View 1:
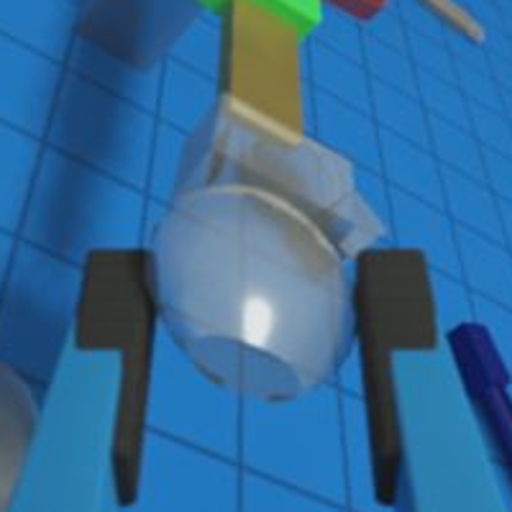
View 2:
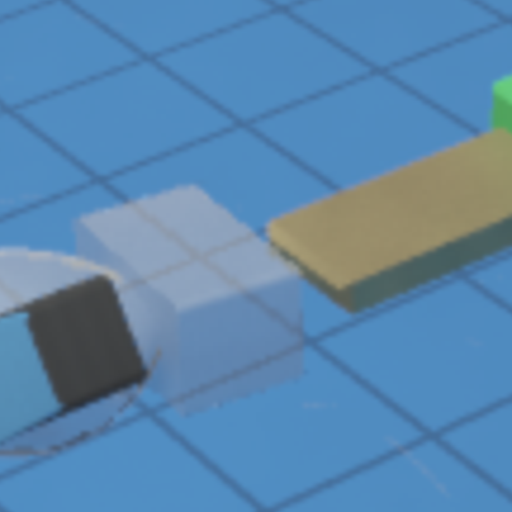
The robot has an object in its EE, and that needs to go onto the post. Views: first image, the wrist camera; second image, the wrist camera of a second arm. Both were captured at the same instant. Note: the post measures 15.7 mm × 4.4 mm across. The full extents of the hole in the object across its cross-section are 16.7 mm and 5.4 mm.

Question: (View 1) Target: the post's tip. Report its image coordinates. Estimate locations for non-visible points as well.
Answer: [260, 131]
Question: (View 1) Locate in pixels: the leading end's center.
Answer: [267, 154]
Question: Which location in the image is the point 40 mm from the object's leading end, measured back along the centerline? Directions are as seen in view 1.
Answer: [246, 355]
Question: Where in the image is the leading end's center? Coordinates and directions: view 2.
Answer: [247, 278]
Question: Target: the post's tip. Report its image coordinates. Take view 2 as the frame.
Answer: [302, 270]
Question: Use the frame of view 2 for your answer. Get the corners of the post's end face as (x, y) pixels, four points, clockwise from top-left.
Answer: [267, 236], [338, 289], [338, 306], [267, 252]
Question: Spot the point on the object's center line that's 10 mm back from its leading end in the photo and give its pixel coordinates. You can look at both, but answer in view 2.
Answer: [167, 303]
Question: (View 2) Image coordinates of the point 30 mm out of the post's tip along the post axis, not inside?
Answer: [75, 365]
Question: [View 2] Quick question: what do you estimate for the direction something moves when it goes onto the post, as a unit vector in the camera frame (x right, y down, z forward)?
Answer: [0.84, -0.39, 0.38]
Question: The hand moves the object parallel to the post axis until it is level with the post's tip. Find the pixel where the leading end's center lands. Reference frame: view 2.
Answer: [302, 256]
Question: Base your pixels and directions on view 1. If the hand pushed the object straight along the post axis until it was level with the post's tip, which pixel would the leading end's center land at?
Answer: [266, 124]
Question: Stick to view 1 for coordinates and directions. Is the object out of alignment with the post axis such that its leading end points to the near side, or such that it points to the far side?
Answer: Far side
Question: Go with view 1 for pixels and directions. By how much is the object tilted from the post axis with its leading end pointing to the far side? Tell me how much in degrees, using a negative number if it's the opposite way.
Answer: 5
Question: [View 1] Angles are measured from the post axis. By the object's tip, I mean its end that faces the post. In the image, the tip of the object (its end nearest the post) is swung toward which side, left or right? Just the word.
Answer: right
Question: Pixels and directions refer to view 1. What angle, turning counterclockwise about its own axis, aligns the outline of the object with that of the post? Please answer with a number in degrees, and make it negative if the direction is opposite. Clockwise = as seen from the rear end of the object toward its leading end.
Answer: -6
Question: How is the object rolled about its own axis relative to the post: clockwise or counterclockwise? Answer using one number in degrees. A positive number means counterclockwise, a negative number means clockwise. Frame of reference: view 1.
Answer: 6
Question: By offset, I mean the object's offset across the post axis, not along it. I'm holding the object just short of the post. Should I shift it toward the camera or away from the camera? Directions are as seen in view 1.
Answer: I should shift it away from the camera.
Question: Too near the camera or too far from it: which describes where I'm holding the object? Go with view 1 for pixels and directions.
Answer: Too near the camera.
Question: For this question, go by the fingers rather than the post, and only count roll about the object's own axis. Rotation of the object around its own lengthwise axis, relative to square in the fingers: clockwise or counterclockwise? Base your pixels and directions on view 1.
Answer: Clockwise
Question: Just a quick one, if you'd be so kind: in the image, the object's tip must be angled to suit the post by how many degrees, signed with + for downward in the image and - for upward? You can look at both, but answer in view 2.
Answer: -5°
